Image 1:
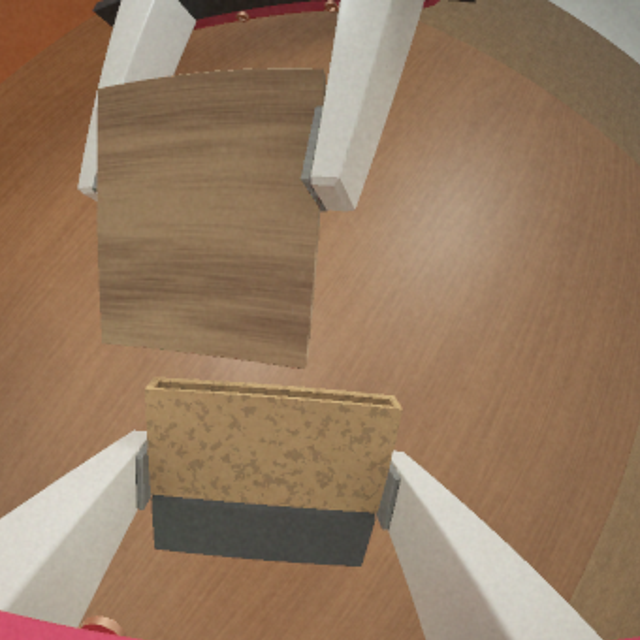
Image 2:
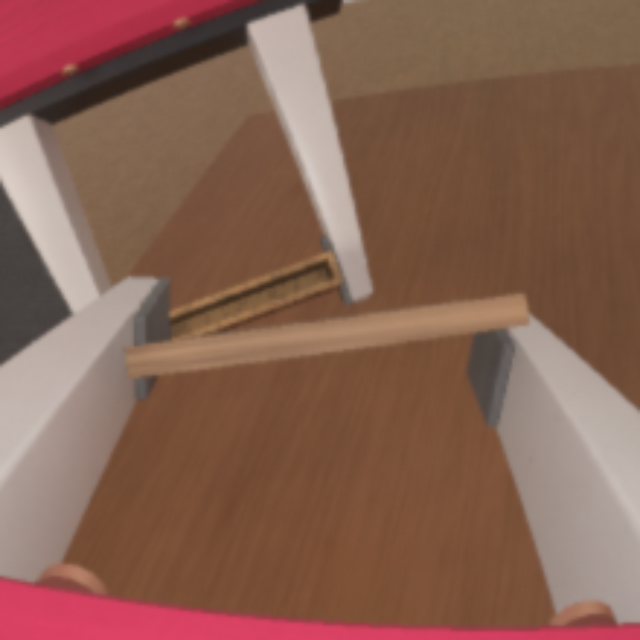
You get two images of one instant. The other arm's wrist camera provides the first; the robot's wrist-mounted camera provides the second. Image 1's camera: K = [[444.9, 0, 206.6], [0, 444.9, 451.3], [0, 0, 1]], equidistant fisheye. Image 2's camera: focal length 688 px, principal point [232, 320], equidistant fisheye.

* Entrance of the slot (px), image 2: [223, 308]

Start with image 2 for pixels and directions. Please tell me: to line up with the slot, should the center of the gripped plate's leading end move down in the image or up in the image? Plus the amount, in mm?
Up, 5 mm

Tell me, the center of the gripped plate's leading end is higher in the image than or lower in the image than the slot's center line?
Lower
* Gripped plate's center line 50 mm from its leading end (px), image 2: [323, 332]
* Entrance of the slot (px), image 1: [274, 391]
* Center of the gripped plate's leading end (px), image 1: [198, 351]

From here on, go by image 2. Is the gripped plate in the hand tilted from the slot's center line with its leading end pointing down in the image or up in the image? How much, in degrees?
0°
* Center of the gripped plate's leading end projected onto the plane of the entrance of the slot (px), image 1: [197, 368]
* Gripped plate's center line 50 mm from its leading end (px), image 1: [201, 168]
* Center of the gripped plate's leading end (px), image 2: [318, 328]
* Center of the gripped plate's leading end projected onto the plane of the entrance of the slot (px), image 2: [318, 328]

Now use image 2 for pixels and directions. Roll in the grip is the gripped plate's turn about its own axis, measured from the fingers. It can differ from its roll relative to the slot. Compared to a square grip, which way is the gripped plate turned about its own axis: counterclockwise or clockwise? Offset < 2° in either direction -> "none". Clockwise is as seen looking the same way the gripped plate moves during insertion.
Counterclockwise
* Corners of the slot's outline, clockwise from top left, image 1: [158, 379], [389, 397], [394, 405], [153, 387]

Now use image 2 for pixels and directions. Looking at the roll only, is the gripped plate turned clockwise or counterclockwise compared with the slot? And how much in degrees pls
Clockwise, 13°

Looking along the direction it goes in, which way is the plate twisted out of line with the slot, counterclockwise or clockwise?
It's twisted 13° clockwise out of line.
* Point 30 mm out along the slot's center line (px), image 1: [283, 270]
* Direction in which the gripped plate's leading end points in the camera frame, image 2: [0.11, 0.00, 0.99]
